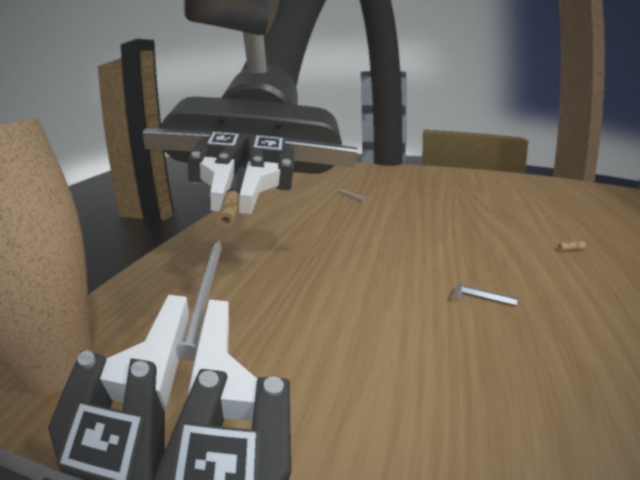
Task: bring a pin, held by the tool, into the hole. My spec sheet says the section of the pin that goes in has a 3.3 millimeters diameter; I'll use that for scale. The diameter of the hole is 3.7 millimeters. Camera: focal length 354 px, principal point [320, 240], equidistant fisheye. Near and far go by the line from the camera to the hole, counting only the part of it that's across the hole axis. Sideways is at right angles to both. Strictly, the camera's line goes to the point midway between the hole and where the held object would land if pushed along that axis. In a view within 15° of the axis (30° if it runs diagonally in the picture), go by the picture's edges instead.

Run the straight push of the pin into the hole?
Yes. It's lined up and straight, so guide it straight in.
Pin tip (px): [219, 240]
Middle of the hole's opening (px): [225, 220]
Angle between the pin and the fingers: 0°
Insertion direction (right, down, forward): [-0.06, -0.57, 0.82]
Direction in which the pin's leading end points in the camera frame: [-0.06, -0.57, 0.82]
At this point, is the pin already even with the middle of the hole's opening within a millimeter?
No
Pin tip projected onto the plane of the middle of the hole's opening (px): [225, 220]
